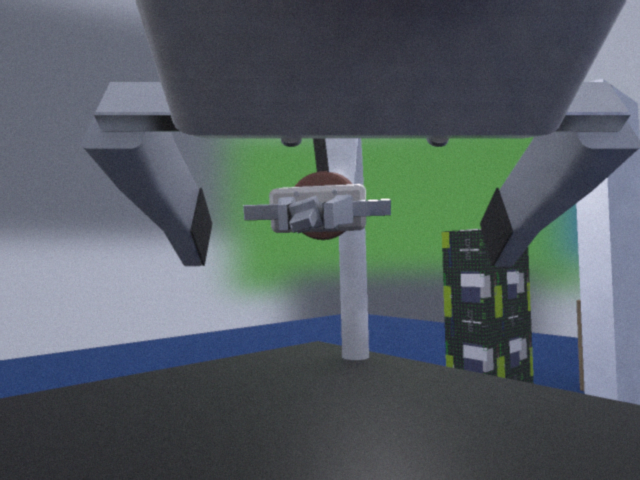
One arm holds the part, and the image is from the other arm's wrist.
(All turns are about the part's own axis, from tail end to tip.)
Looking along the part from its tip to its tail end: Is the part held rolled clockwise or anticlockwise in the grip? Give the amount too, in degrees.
15 degrees anticlockwise
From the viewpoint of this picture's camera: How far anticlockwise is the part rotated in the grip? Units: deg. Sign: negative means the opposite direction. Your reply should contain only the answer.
15
